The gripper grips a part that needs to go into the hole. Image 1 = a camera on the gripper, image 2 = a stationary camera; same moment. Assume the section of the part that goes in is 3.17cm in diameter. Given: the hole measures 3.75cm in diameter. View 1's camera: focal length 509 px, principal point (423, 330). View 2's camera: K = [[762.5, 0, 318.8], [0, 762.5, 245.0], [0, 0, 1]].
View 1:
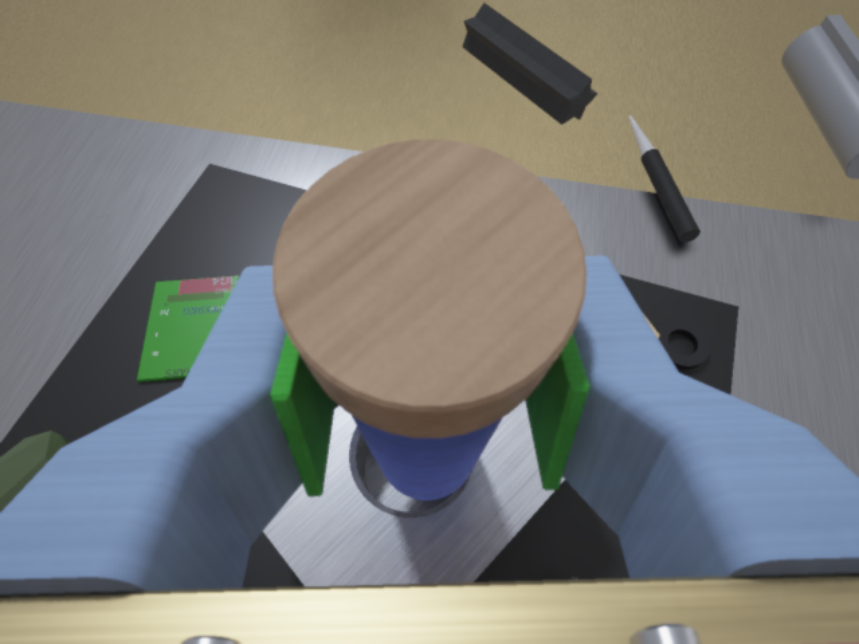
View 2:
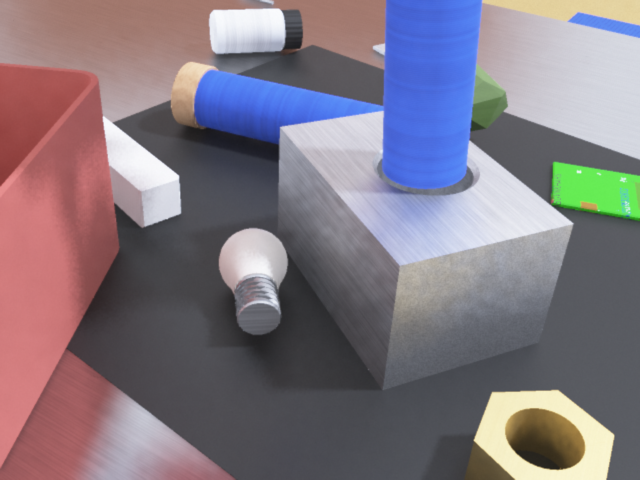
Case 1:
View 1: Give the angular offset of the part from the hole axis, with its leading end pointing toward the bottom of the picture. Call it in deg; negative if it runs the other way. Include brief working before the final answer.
Leading end at (426, 449)
50 mm back along its center line: (427, 410)
If it were straight, that would be at (423, 395)
The difference has a component of 15.2 px toward the bottom of the picture
At about 4.03 px/mm, that's 15.2 / 4.03 = 3.8 mm
Its top leans asin(3.8 / 50) = 4° that way, so its leading end points toward the top of the picture
Answer: -4
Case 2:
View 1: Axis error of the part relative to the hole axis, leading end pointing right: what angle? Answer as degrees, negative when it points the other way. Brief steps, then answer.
Leading end at (426, 449)
50 mm back along its center line: (427, 410)
If it were straight, that would be at (423, 395)
The difference has a component of 3.9 px right
At about 4.23 px/mm, that's 3.9 / 4.23 = 0.9 mm
Its top leans asin(0.9 / 50) = 1° that way, so its leading end points left
Answer: -1
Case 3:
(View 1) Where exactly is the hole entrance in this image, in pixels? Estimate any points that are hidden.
(411, 451)
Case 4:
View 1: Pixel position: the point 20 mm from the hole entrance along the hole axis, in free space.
(408, 434)
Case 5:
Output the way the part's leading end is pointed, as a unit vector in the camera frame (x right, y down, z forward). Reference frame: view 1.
[0.00, 0.40, 0.92]
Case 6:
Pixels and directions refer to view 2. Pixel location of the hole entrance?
(425, 167)
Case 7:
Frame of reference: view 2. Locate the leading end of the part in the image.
(423, 167)
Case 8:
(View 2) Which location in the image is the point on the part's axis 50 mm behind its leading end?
(431, 38)
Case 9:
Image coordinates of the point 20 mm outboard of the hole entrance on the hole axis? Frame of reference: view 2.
(433, 120)
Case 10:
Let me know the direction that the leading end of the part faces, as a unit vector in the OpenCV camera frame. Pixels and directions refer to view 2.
[0.03, 0.82, 0.57]
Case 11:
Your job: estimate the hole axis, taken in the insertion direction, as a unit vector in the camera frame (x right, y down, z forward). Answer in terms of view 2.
[-0.05, 0.81, 0.58]
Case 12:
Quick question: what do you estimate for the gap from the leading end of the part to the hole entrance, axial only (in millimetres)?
2.6 mm
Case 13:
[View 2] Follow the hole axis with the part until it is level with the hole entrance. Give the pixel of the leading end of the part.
(423, 173)
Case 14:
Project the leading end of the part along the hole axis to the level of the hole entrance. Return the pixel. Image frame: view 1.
(426, 451)
